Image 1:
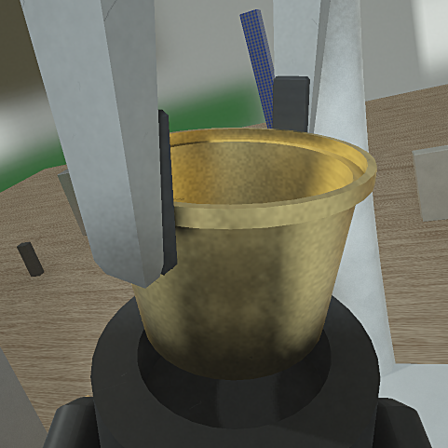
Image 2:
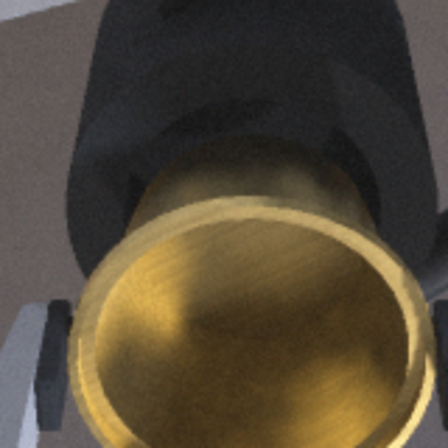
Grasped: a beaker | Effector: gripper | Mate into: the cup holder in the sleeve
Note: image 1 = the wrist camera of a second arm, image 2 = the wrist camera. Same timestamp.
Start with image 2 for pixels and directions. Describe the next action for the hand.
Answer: It's lined up and straight, so slide it straight in.
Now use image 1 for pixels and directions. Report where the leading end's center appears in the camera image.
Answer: (232, 307)
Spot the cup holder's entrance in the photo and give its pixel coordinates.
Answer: (233, 339)
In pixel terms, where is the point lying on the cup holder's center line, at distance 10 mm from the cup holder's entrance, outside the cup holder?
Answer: (232, 284)
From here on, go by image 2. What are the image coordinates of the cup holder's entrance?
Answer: (252, 215)
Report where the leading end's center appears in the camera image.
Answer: (252, 241)
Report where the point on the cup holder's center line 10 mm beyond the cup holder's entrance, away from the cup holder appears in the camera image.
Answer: (252, 260)
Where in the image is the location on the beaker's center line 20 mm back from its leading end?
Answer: (252, 341)
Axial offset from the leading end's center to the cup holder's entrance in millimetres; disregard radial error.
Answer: 6 mm
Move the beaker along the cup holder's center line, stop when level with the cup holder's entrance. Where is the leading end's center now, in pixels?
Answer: (252, 215)
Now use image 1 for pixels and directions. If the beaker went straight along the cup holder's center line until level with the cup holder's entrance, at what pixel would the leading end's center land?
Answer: (233, 339)
